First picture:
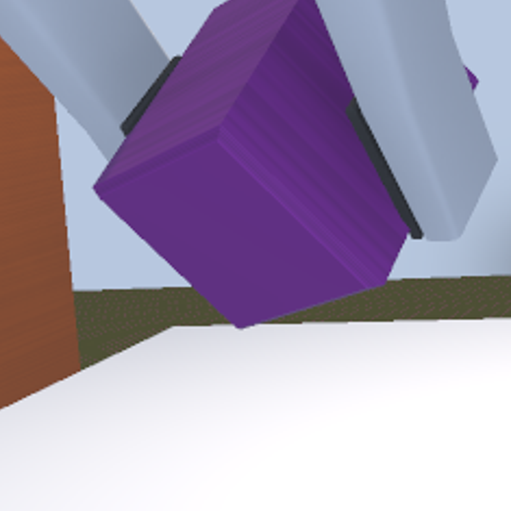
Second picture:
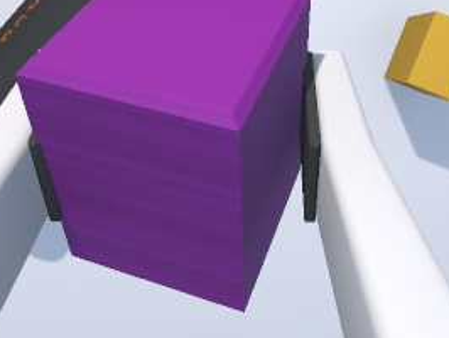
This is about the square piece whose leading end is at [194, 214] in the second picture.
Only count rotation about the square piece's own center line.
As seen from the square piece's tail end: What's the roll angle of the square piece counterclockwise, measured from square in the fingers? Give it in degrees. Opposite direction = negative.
-19
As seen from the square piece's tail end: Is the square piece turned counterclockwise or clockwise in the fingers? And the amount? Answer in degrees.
19° clockwise
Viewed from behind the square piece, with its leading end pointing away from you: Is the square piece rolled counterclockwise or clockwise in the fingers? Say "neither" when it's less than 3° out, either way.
Clockwise
